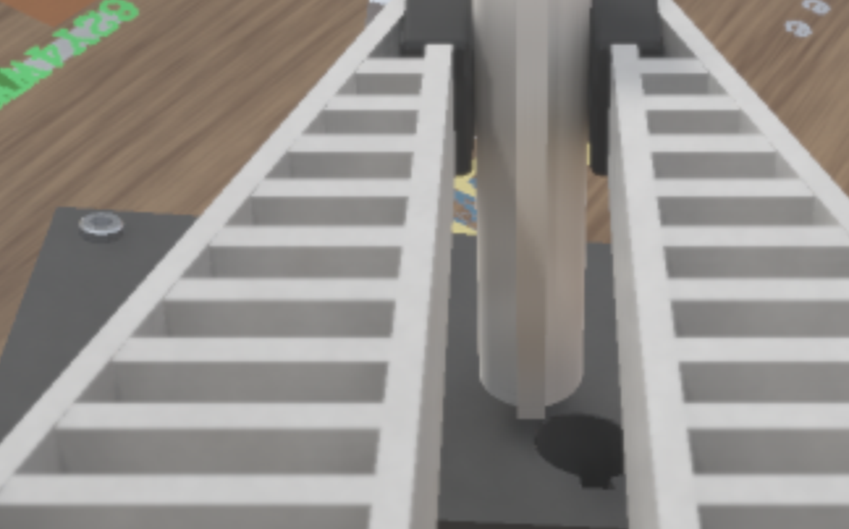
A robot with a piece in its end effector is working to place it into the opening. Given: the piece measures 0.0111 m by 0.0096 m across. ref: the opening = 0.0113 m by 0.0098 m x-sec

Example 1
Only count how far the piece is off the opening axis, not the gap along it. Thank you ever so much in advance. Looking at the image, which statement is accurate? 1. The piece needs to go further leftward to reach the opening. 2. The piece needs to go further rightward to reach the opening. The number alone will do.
2
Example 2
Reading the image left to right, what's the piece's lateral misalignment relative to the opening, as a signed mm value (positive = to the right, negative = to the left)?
-6 mm
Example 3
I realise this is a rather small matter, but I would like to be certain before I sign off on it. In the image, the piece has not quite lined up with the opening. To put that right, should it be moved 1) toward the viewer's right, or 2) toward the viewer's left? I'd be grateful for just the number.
1
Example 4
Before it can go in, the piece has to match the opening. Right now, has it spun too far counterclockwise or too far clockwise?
clockwise
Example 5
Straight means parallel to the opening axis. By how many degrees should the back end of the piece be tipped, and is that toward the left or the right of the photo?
5.7°, toward the right.
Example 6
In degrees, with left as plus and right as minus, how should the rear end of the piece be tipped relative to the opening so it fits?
-5.7°
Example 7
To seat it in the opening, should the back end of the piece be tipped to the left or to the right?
right
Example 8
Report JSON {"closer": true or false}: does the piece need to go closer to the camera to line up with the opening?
{"closer": true}
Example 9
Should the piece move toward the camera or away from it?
toward
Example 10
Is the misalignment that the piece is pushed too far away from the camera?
Yes
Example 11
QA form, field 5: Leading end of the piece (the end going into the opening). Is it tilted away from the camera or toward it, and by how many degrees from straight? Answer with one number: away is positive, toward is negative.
11.5°
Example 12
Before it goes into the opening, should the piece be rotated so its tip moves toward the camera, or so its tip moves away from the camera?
It should be rotated so its tip moves toward the camera.
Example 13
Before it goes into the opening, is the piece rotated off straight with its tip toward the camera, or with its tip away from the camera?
It's rotated with its tip away from the camera.
